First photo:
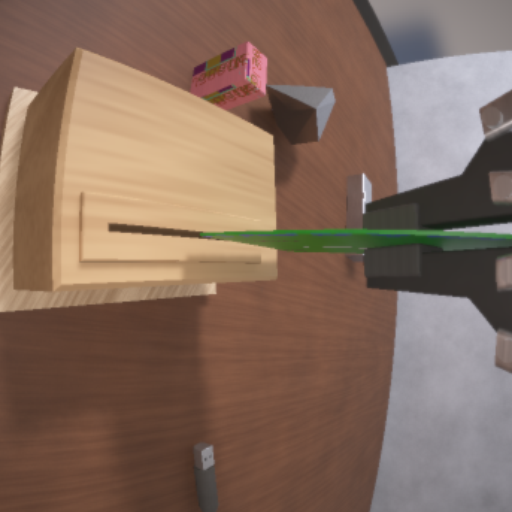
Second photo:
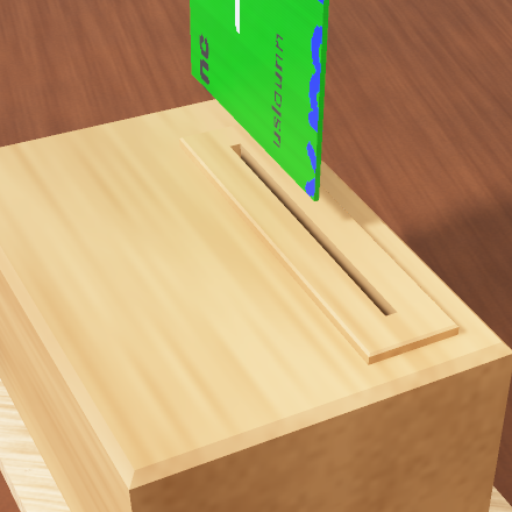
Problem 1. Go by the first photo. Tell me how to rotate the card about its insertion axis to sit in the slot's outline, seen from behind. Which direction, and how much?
Counterclockwise, 2.3 degrees

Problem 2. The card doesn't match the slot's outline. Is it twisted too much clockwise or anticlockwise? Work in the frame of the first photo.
clockwise

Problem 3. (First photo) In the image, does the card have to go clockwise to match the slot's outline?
No.

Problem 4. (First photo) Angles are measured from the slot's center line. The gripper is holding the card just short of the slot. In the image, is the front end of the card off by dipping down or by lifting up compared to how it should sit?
up

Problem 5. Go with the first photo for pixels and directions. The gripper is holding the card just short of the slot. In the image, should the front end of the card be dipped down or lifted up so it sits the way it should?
down

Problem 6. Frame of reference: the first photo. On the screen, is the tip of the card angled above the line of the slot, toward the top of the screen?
Yes

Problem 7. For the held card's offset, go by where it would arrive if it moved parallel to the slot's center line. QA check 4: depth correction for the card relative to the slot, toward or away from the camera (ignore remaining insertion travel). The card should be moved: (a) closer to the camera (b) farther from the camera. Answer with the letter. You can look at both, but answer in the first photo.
a

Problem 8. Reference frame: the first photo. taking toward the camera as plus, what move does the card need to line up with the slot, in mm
+24.4 mm

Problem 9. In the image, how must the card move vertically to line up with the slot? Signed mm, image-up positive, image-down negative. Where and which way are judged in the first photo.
+5.1 mm

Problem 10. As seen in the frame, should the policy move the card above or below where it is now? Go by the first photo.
Above

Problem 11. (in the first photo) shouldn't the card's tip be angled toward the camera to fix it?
no
